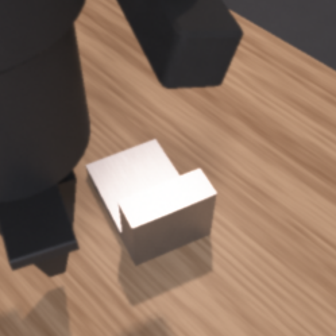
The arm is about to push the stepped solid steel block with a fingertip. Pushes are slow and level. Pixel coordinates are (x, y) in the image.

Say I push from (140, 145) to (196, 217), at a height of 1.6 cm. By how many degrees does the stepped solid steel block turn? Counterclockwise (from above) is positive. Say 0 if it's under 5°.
-14
